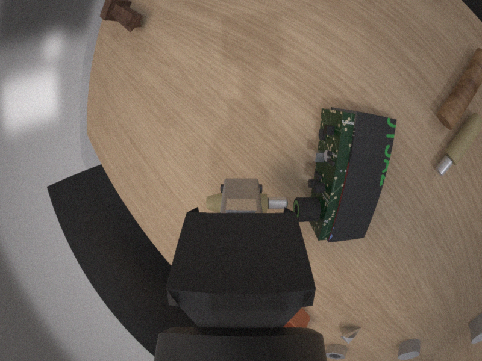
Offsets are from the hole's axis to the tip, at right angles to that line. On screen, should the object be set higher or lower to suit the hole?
lower
